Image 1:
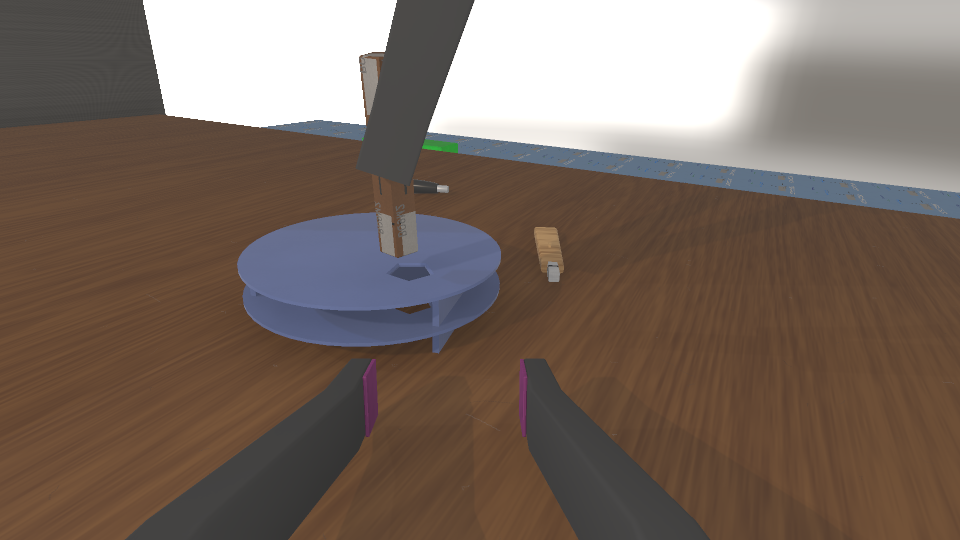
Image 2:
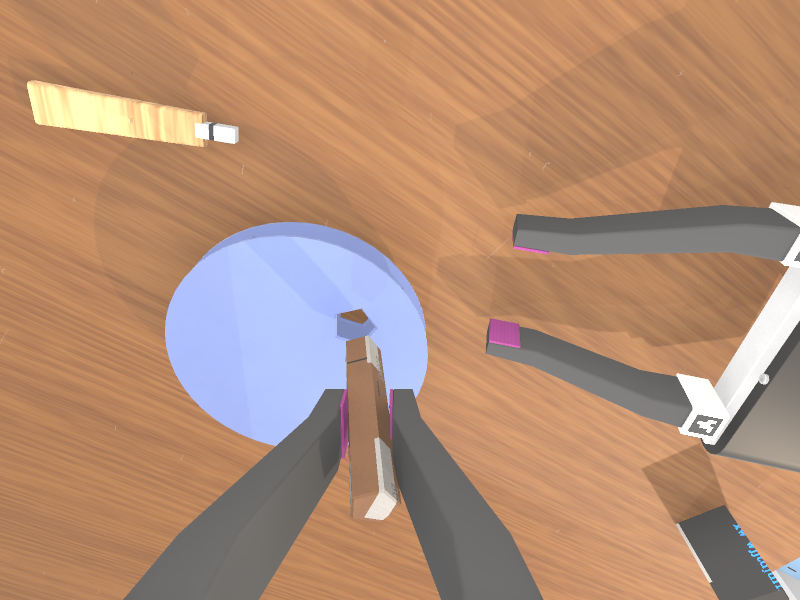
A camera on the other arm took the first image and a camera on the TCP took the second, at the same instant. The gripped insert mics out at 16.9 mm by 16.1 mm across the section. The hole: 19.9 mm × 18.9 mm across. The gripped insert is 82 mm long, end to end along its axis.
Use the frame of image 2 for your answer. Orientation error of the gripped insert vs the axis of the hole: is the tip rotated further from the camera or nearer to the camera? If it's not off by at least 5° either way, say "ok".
ok
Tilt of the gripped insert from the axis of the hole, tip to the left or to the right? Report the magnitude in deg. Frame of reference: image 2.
Left, 7°
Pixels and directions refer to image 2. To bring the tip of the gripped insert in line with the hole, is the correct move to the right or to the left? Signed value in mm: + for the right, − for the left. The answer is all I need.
-4.9
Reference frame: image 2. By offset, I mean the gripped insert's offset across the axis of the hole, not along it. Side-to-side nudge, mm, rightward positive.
-4.9 mm
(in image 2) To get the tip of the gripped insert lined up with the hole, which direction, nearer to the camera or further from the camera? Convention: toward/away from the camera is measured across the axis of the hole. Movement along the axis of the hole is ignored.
Nearer
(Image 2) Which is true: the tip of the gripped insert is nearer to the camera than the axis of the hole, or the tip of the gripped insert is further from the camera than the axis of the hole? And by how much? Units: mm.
Further, 3.7 mm
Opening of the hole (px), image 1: (410, 270)
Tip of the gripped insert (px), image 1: (400, 249)
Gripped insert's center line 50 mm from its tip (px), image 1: (390, 139)
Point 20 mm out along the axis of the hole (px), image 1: (409, 230)
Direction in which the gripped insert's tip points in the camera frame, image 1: [0.00, 0.87, 0.50]
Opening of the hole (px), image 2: (354, 326)
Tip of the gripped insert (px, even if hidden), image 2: (361, 349)
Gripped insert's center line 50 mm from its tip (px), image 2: (367, 431)
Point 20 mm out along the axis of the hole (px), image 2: (350, 351)
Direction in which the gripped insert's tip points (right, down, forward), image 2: [-0.11, -0.54, 0.83]
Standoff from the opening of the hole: 12.4 mm
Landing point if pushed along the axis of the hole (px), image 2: (363, 334)
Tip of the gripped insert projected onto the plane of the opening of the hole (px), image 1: (400, 274)
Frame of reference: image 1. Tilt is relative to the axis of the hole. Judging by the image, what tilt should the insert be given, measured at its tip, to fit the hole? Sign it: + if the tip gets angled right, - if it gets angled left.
-3°
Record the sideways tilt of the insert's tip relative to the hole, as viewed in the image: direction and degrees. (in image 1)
Right, 3°
